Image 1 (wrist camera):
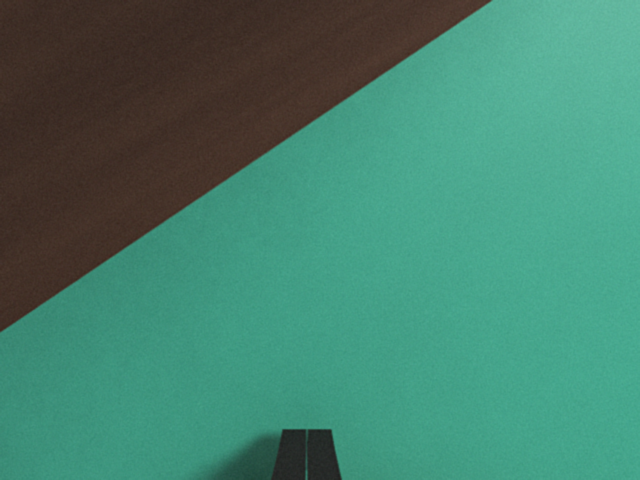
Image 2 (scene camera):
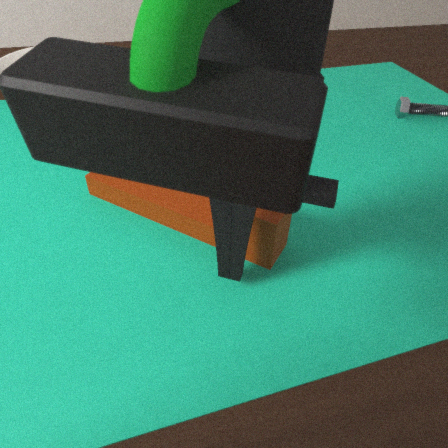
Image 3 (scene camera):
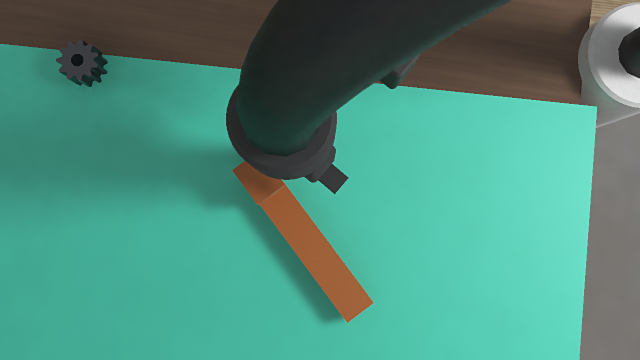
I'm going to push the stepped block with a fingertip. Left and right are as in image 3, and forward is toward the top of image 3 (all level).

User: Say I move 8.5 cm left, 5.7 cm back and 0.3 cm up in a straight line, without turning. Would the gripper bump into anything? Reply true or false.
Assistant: true
